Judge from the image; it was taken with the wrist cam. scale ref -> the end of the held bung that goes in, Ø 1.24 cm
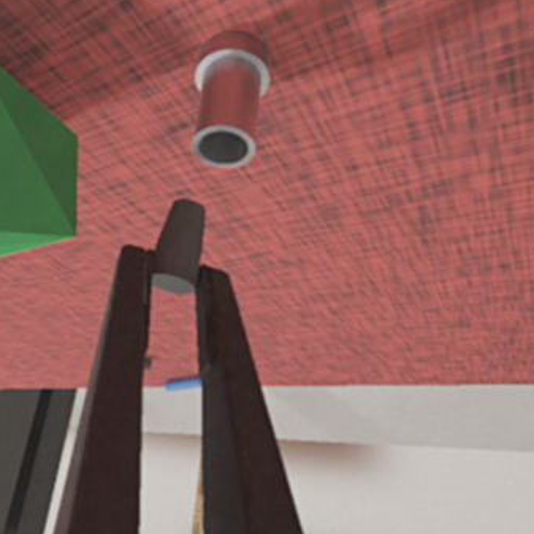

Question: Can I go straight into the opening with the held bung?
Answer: Not yet. Swing the held bung's back end 5° right and 4° towards the camera, pivoting on its leading end. Shift the held bung 6.7 mm right and 16.7 mm towards the camera. Then slide it straight in.
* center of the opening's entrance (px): (223, 148)
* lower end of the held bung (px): (189, 207)
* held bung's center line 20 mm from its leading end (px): (172, 273)
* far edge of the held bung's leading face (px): (188, 216)
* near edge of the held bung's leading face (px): (189, 199)
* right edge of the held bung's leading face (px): (206, 211)
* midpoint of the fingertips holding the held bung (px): (174, 263)
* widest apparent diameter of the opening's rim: 50 px
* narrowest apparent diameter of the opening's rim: 33 px
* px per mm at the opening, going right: 4.0
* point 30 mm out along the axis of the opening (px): (210, 251)
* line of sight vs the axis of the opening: 50°
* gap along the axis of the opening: 8.3 mm
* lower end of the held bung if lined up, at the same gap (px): (220, 174)
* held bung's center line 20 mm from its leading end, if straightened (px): (179, 272)
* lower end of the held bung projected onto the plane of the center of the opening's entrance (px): (192, 183)
